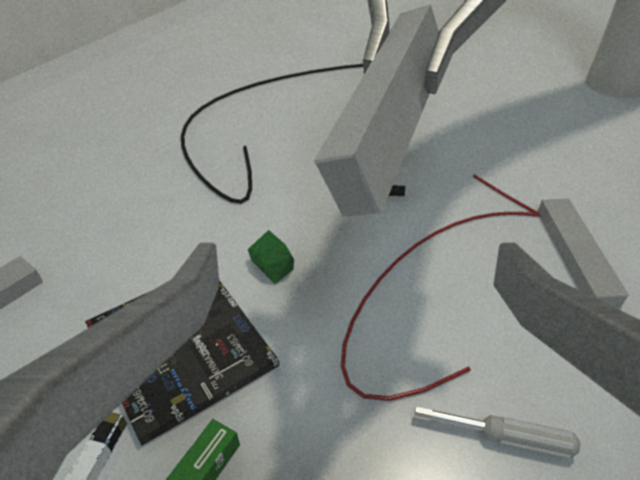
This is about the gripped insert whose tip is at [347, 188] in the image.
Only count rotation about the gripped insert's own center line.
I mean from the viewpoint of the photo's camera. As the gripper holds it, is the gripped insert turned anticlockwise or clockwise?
Anticlockwise

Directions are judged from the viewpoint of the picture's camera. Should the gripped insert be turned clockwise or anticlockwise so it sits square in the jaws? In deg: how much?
Clockwise, 25°

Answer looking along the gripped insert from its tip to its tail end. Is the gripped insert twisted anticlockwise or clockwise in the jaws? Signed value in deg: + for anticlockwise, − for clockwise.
25
